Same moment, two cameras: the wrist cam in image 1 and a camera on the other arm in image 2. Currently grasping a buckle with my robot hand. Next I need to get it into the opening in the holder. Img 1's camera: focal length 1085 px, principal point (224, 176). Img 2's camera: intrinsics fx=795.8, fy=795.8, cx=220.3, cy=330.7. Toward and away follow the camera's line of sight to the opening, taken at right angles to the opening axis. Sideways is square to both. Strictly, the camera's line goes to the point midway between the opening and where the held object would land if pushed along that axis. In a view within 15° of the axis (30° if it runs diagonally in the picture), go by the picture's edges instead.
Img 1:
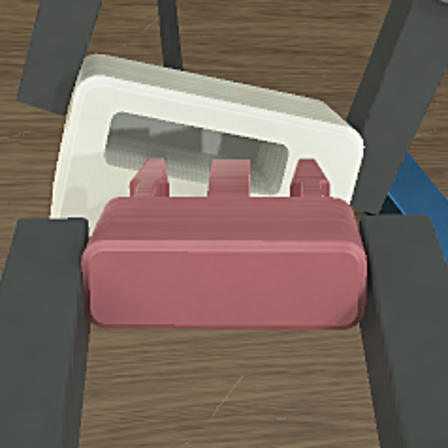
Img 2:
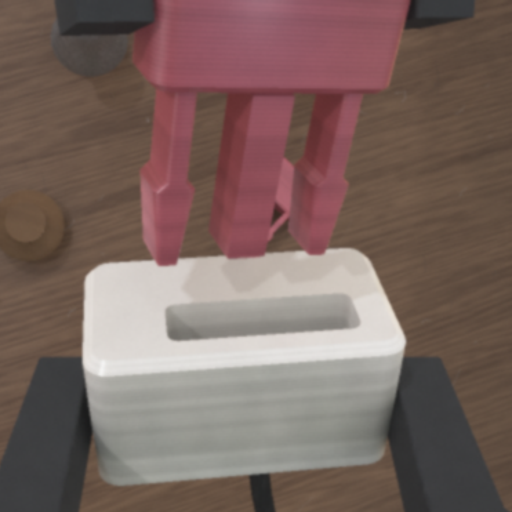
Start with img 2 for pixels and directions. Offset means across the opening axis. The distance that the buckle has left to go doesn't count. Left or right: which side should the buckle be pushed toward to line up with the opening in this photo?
right
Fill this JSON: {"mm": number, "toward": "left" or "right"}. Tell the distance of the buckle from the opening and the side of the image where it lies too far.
{"mm": 4.1, "toward": "left"}
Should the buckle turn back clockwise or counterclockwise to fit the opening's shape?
clockwise
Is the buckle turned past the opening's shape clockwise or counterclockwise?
counterclockwise
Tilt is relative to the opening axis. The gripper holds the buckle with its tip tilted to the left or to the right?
The tip is tilted to the left.
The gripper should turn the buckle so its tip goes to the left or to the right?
So the tip goes to the right.
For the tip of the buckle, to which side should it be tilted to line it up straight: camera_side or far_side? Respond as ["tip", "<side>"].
["tip", "far_side"]
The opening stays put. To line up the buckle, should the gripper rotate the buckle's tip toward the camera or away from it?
Rotate the tip 4° away from the camera.
